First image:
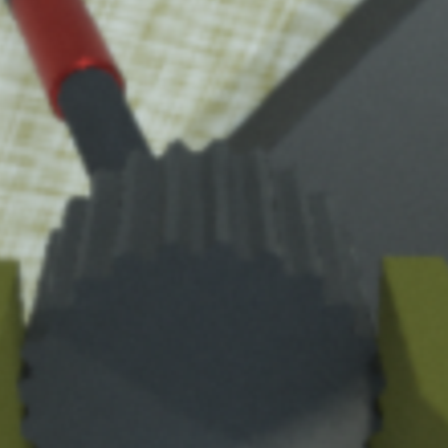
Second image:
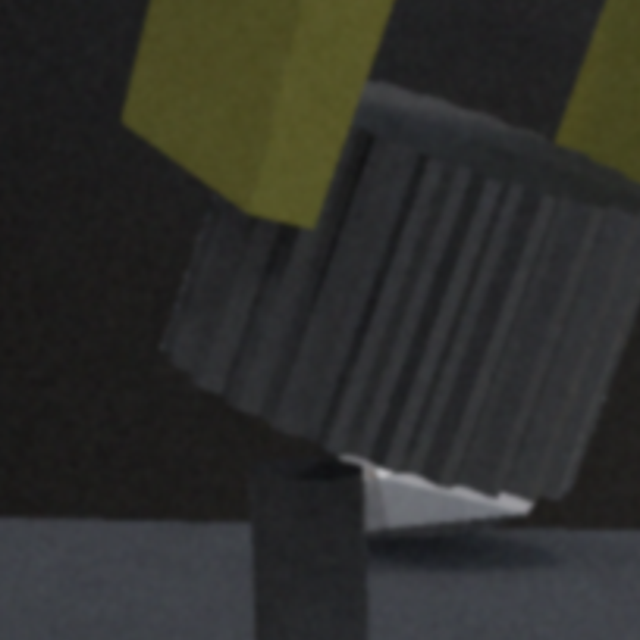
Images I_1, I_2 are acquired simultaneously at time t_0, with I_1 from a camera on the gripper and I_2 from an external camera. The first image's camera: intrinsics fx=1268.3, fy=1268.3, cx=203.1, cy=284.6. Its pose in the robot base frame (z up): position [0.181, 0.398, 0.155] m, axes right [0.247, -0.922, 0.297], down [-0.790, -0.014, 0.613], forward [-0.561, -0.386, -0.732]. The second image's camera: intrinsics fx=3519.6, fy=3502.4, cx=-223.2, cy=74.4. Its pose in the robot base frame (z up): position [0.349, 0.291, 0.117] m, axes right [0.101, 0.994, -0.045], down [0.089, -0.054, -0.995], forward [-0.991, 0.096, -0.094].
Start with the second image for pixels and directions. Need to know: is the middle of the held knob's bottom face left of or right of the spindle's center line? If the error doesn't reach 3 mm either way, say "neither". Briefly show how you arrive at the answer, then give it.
Leading end at [365, 412], spindle at [306, 469]
Gap along the axis ≈ 5.3 mm
Pushed straight on, it lands at [367, 488]
Its miss has a component of 60.0 px right
Scale that way ≈ 14.46 px/mm
Offset = 60.0 / 14.46 = 4.1 mm
Answer: Right
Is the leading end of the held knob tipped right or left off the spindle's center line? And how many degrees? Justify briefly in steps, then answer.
Leading end at [365, 412]
20 mm back along its center line: [462, 142]
If it were straight, that would be at [356, 125]
The difference has a component of 104.6 px right
At about 14.92 px/mm, that's 104.6 / 14.92 = 7.0 mm
Its back end leans asin(7.0 / 20) = 20° that way, so its leading end points left
Answer: 20° left
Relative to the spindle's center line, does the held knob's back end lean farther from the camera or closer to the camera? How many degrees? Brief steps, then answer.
If it were straight, the held knob would be seen about 79° from end-on
It's seen about 77° from end-on
Its back end leans 79 - 77 = 2° closer to the camera, so its leading end points farther from the camera
Answer: 2° closer
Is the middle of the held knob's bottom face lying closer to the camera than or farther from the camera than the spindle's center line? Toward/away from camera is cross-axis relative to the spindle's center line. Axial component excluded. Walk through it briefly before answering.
The second image: leading end at [365, 412], spindle at [306, 469]
The first image: leading end at [199, 286], spindle at [187, 312]
Let g be the gap along the axis, d the offset away from the second image's camera, and s the offset to the right in the second image
s ≈ 4.2 mm
In the second image it looks 3.8 mm out along the axis: 0.98 g + 0.21 d = 3.8
In the first image it looks 2.0 mm across the axis (right is positive): -0.73 d - 0.68 s = 2.0
Solving: g = 5.3 mm, d = -6.7 mm
Answer: Closer
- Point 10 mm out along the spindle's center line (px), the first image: [218, 378]
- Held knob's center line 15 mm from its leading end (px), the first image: [200, 371]
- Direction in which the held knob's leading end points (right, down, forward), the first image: [-0.01, -0.47, 0.88]
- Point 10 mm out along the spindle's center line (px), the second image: [302, 330]
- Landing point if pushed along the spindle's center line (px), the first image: [183, 251]
